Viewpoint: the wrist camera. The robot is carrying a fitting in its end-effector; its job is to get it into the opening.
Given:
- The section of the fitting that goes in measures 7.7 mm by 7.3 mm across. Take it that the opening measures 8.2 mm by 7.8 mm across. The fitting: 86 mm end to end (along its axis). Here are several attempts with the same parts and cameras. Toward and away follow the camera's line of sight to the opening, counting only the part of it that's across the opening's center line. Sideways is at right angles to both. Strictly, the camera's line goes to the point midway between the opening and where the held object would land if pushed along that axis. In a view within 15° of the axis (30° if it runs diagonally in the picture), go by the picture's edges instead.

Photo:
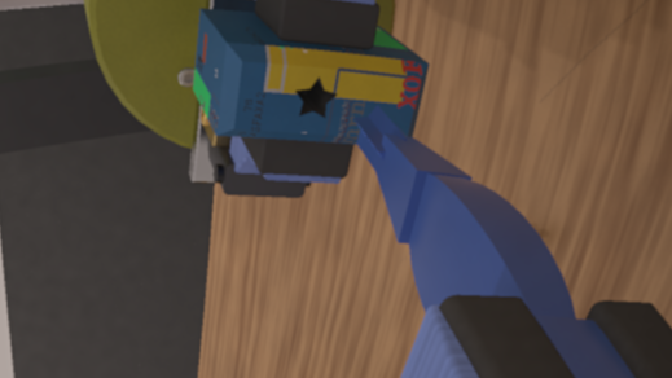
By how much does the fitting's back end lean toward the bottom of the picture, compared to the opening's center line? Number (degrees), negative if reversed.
-1.5
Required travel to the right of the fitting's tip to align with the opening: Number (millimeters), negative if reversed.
-6.6
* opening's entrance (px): (315, 99)
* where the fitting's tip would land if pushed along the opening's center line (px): (349, 101)

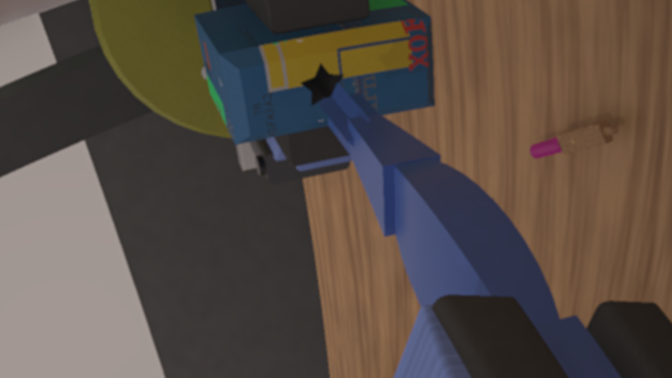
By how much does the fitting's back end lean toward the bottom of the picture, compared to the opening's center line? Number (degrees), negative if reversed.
+0.1
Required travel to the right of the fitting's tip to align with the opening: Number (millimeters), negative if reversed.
0.0
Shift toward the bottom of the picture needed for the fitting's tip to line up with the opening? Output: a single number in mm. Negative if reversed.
+0.1
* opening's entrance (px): (323, 85)
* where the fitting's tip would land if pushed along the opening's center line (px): (323, 84)

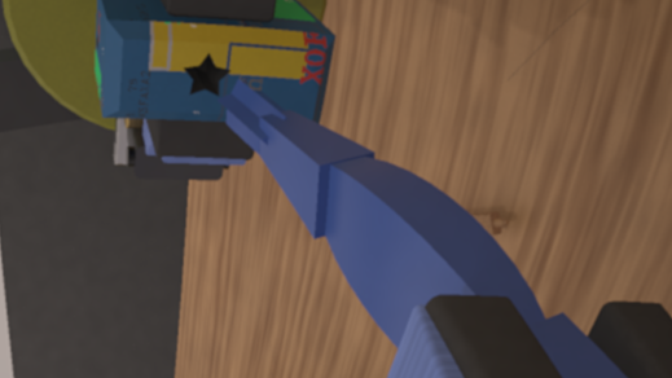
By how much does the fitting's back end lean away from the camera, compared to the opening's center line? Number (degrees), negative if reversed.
+8.1
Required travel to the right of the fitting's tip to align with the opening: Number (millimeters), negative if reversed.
-2.6
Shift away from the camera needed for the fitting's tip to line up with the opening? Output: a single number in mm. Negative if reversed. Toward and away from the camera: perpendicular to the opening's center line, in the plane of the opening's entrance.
-1.8
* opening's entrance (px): (206, 76)
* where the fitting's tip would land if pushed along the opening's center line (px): (224, 77)

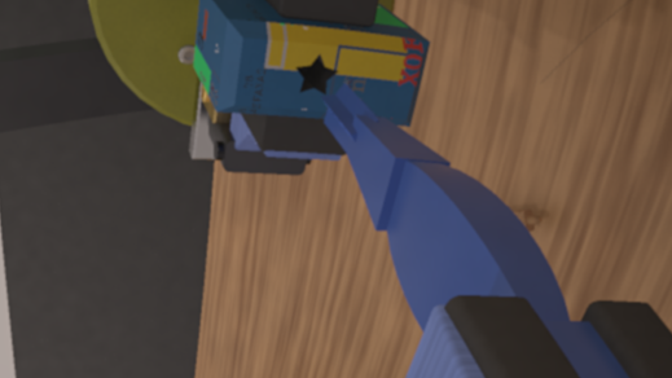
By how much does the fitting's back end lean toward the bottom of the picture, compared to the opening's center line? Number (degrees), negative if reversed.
+0.1
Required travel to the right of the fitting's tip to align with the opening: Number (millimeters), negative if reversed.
0.0
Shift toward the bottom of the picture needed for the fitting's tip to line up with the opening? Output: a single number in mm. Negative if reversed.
0.0
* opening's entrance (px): (316, 76)
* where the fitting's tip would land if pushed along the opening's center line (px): (316, 75)
